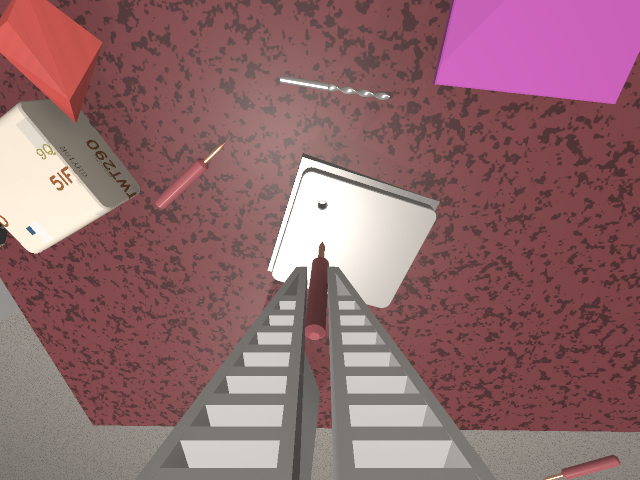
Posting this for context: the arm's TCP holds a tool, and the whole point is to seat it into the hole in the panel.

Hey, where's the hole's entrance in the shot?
[322, 205]

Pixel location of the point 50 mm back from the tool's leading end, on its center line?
[315, 324]

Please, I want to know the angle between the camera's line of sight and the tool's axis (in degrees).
33°

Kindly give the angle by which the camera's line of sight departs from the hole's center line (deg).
23°

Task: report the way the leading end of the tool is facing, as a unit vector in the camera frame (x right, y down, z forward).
[0.06, -0.54, 0.84]

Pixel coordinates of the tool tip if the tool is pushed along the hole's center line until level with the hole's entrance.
[322, 222]

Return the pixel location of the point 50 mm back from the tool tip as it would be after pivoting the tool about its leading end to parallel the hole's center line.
[324, 316]

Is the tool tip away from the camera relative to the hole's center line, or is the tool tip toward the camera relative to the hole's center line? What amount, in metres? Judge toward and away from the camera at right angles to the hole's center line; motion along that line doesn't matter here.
away, 0.0090 m

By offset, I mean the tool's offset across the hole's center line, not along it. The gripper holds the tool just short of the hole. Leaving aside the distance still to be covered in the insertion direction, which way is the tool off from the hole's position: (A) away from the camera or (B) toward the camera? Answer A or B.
A

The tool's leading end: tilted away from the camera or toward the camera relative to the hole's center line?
toward

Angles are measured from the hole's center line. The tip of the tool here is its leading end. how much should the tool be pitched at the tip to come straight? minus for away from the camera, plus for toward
-4°

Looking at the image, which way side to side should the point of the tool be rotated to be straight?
Left
